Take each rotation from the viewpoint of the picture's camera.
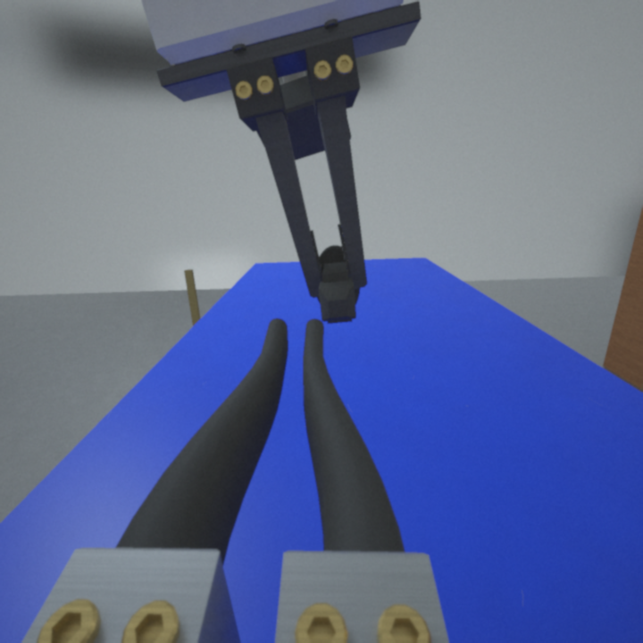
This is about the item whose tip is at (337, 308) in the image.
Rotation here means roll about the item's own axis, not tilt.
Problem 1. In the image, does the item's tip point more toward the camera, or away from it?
Toward
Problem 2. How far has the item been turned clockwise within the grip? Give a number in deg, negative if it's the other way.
7
